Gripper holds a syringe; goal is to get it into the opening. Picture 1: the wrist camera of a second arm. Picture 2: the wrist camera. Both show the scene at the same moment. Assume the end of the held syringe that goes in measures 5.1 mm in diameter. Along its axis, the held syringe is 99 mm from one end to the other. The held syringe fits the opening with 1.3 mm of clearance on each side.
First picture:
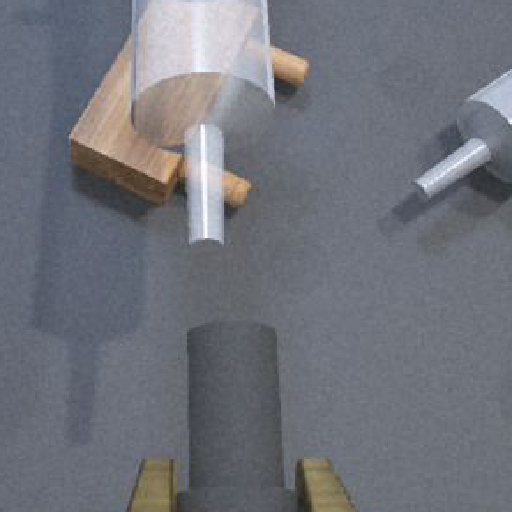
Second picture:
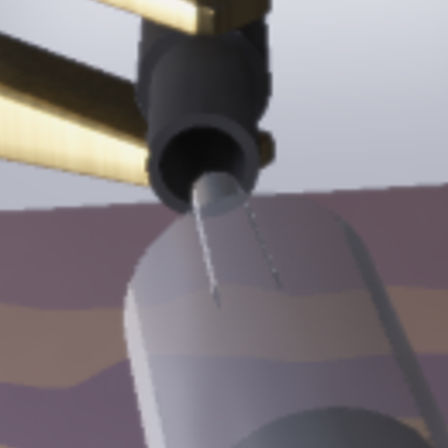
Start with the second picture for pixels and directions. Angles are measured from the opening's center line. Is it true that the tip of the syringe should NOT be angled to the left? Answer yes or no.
yes
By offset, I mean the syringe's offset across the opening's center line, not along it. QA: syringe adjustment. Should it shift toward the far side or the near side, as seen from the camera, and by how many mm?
Far side, 3 mm
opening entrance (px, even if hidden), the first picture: (231, 333)
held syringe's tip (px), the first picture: (206, 246)
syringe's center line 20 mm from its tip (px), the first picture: (202, 110)
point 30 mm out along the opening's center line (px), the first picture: (224, 100)
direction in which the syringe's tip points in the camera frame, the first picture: [0.00, 0.78, -0.62]
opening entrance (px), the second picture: (202, 165)
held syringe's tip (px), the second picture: (216, 194)
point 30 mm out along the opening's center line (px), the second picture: (200, 344)
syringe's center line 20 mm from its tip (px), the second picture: (255, 315)
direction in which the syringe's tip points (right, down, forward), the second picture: [-0.16, -0.28, 0.95]
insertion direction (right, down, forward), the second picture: [-0.02, -0.28, 0.96]
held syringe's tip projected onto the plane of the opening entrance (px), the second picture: (216, 138)
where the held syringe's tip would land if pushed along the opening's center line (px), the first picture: (208, 336)
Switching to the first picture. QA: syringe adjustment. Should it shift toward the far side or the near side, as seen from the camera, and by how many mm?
Near side, 1 mm
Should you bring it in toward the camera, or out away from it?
In toward the camera
